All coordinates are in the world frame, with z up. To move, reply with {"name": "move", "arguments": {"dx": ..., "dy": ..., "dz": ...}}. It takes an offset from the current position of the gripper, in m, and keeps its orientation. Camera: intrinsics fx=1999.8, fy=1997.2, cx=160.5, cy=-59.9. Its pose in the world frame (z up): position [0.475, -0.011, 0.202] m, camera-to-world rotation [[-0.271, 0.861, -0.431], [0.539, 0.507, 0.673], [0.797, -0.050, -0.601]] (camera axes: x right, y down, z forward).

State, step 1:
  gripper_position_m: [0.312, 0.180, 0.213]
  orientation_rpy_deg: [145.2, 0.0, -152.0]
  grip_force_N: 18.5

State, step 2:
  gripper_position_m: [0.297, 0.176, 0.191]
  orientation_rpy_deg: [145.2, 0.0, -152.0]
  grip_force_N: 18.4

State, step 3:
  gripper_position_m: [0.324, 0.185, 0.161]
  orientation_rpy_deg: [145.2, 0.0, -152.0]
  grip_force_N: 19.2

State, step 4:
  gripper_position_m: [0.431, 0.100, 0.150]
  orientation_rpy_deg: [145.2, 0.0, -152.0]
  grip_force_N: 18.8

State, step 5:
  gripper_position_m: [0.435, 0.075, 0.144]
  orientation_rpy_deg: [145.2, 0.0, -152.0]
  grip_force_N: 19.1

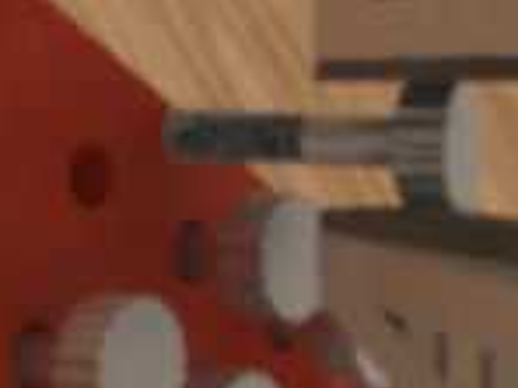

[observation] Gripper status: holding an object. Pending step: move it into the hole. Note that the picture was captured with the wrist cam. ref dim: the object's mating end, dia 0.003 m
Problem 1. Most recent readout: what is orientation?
[145.2, 0.0, -152.0]
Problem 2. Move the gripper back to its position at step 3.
{"name": "move", "arguments": {"dx": -0.111, "dy": 0.110, "dz": 0.017}}
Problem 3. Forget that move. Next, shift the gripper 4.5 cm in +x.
{"name": "move", "arguments": {"dx": 0.045, "dy": 0.000, "dz": 0.000}}
